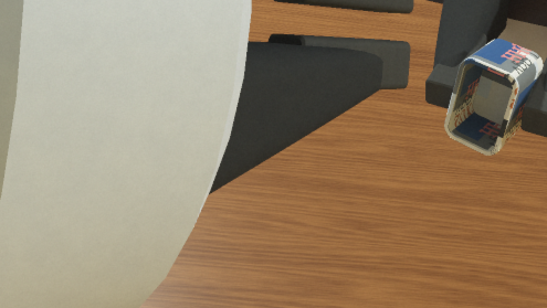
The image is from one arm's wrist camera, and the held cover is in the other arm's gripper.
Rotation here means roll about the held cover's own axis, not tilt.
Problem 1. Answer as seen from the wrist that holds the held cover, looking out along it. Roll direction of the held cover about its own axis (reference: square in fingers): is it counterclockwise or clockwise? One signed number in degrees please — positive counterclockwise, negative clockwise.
6
